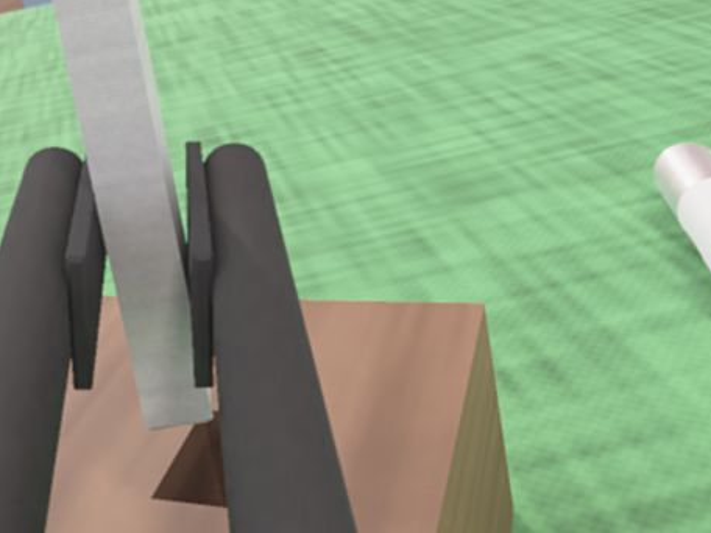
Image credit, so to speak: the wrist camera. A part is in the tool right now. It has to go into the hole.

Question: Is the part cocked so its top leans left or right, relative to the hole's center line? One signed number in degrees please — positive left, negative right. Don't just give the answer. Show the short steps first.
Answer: Lower end at (180,392)
30 mm back along its center line: (128,145)
If it were straight, that would be at (123,147)
The difference has a component of 4.9 px right
At about 9.35 px/mm, that's 4.9 / 9.35 = 0.5 mm
Its top leans asin(0.5 / 30) = 1° that way, so its lower end points left
Answer: -1

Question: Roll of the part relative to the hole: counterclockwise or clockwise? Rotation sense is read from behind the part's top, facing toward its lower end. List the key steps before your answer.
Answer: Across its lower end, its midline runs from (155,396) to (204,388)
Matched to the hole, that would run from (157,391) to (202,394)
So it's rolled about 23° counterclockwise
Answer: counterclockwise

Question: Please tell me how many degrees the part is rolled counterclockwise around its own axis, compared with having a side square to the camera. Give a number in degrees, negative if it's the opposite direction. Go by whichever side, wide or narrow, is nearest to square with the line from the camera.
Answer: -6

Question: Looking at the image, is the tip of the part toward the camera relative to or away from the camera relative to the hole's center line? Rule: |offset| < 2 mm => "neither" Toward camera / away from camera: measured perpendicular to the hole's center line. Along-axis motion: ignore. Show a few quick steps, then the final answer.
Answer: Lower end at (180,392), hole at (214,455)
Gap along the axis ≈ 11.9 mm
Pushed straight in, it lands at (200,481)
Its miss has a component of 22.9 px toward the camera
Scale that way ≈ 5.31 px/mm
Offset = 22.9 / 5.31 = 4.3 mm
Answer: toward
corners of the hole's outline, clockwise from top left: (202,409), (273,415), (228,508), (150,498)
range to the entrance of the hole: 13.0 cm
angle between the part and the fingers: 94°
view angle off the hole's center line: 55°
